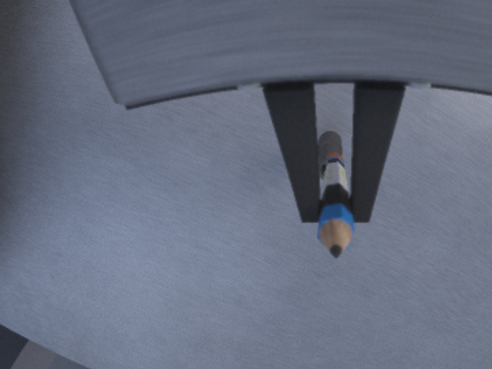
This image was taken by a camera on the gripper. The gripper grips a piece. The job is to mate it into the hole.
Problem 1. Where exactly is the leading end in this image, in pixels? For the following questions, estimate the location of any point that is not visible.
x=334, y=160
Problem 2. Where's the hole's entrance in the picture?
x=329, y=170
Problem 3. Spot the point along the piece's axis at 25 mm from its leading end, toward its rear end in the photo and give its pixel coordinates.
x=334, y=167
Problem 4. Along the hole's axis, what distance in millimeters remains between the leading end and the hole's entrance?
Unclear from this far: probably 0 to 20 mm. A closer look would help.
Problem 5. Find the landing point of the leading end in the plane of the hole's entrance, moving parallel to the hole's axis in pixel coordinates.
x=334, y=154
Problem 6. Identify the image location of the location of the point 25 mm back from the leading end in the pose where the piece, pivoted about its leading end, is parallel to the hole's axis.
x=334, y=174
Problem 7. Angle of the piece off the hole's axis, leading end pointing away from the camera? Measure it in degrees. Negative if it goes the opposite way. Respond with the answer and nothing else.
8.4
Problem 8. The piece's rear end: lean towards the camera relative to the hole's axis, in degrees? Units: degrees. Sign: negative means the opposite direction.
8.4
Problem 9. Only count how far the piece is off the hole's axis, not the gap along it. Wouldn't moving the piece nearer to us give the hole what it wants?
No
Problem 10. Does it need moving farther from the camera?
Yes.
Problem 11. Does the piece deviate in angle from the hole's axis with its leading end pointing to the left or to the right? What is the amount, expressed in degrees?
0.1 degrees right
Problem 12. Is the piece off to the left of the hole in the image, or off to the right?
It's off to the right.
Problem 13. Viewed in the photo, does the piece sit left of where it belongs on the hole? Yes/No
No
